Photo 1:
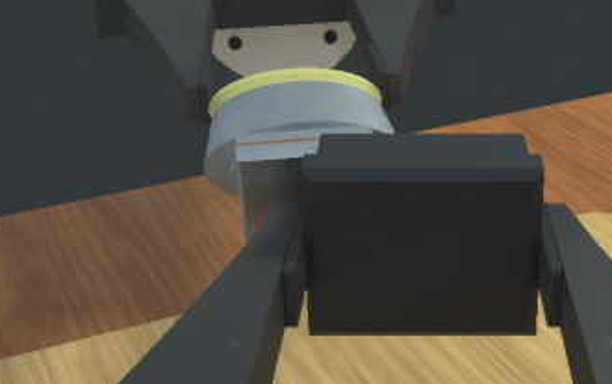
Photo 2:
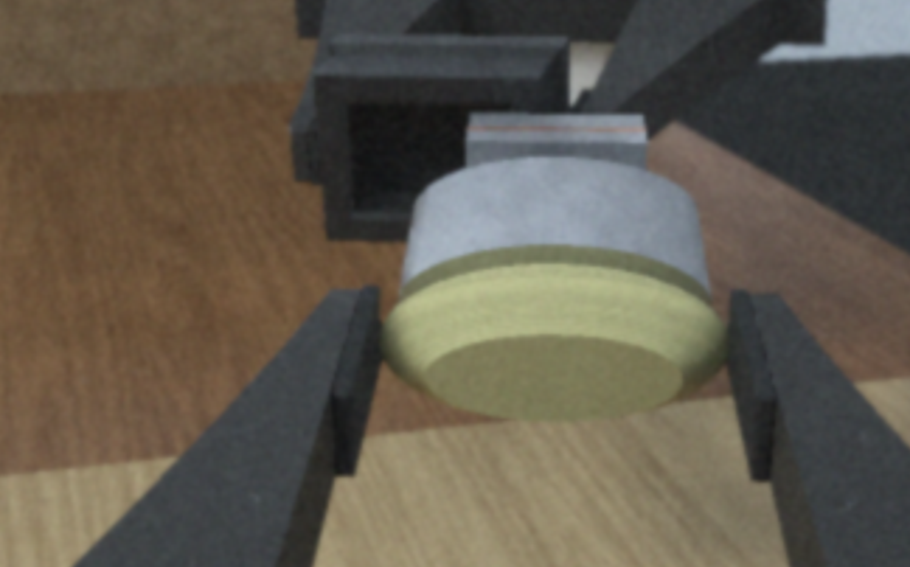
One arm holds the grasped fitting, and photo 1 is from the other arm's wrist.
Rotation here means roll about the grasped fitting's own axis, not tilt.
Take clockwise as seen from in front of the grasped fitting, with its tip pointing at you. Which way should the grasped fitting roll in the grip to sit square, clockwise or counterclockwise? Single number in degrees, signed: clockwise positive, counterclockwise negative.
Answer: 0

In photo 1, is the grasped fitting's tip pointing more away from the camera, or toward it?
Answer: toward
